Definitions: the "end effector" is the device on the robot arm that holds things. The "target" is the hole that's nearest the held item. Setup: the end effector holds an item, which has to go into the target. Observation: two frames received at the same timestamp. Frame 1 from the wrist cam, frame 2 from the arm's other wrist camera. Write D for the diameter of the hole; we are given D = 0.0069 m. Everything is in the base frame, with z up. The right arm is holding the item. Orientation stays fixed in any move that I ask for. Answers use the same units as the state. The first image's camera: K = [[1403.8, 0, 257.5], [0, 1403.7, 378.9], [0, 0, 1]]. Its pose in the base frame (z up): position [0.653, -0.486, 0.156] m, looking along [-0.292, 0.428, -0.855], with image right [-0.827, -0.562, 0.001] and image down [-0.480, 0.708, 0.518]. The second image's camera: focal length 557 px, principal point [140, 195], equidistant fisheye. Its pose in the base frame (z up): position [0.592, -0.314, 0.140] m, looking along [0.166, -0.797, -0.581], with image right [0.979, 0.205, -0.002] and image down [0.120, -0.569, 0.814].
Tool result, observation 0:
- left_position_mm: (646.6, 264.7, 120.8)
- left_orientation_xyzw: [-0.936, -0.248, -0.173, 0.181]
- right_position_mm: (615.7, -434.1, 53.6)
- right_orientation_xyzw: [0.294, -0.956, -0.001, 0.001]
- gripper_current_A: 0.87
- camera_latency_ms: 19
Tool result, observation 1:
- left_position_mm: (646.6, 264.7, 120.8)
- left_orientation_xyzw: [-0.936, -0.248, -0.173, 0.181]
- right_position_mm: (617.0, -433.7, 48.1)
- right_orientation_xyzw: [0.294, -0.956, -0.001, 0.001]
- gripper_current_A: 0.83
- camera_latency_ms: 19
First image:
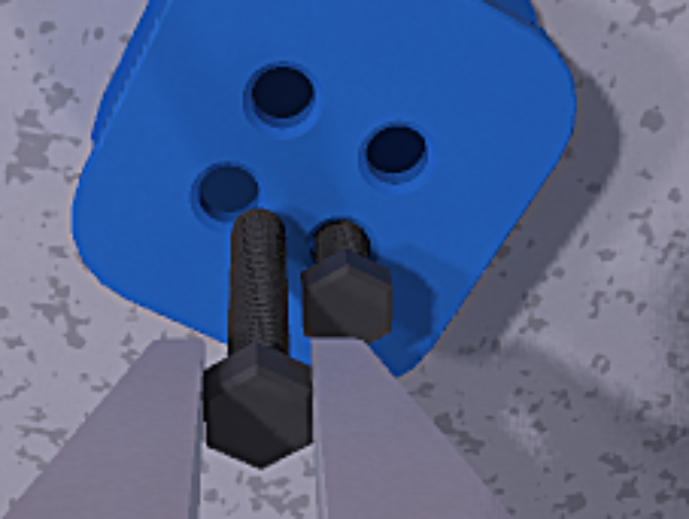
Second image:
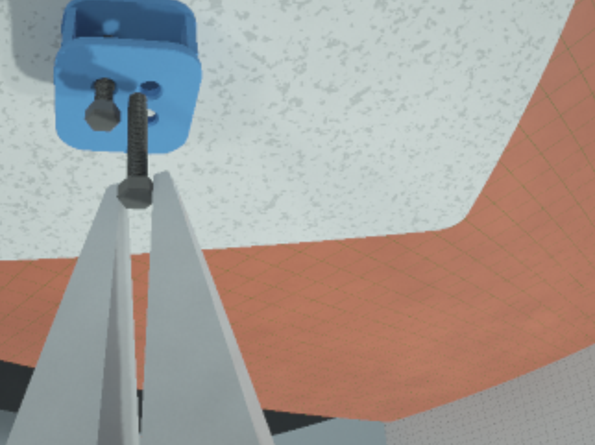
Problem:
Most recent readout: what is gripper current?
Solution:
0.83 A
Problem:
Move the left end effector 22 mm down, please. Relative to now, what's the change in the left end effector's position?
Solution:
(0.0, 0.0, -22.0)
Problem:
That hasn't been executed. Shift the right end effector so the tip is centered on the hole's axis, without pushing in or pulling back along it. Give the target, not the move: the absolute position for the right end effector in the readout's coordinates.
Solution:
(620.8, -433.6, 48.1)
